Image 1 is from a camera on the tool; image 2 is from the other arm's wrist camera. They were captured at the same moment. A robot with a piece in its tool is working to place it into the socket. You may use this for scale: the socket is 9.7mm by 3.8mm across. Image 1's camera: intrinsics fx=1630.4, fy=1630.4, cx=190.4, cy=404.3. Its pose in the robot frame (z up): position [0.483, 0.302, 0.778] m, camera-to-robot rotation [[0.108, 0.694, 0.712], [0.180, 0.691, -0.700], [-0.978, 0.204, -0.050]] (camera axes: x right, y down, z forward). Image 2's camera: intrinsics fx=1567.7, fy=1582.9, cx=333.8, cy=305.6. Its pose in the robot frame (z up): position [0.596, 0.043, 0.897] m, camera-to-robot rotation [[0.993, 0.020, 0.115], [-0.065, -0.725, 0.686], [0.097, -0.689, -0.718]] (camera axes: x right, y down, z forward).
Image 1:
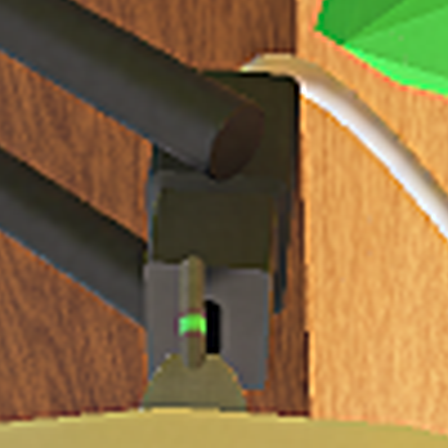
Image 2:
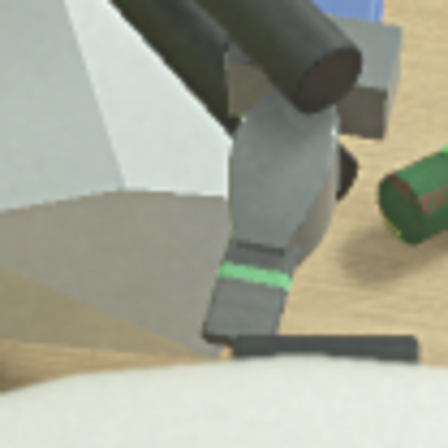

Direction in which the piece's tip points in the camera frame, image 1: [0.00, -0.87, 0.49]
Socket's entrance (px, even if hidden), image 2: [325, 364]
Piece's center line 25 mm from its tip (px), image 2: [286, 170]
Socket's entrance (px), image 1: [206, 328]

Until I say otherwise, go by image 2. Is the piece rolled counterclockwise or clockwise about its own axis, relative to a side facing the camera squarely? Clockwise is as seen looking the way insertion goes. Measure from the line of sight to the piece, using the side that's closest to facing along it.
Clockwise
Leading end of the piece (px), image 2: [235, 343]
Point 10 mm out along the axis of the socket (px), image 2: [325, 285]
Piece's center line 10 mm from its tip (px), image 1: [193, 353]

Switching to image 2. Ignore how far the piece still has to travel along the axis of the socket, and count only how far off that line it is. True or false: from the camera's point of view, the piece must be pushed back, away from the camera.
True

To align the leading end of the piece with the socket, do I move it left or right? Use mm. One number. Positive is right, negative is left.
10.2

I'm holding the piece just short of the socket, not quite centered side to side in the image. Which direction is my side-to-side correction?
Rightward.

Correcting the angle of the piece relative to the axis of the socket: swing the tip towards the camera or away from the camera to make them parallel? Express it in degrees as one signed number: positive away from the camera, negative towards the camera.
6

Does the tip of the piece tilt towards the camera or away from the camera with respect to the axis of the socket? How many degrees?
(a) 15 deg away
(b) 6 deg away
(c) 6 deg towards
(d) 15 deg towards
c
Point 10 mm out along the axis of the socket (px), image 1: [198, 391]
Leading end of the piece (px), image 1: [193, 278]
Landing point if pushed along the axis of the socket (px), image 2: [235, 358]
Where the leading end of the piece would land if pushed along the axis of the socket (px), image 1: [194, 266]
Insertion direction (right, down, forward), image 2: [0.00, 0.89, -0.46]
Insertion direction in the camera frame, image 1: [0.10, -0.74, 0.66]

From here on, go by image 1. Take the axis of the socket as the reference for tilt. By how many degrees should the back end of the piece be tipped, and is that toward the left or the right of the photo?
7°, toward the left.

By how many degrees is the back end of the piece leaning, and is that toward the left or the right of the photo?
7°, toward the right.
